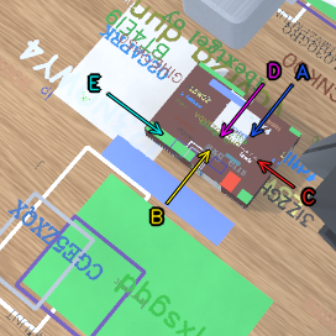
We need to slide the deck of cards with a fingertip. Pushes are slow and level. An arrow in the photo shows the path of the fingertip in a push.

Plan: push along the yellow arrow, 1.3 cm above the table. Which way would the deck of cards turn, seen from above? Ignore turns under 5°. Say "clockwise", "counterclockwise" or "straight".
straight
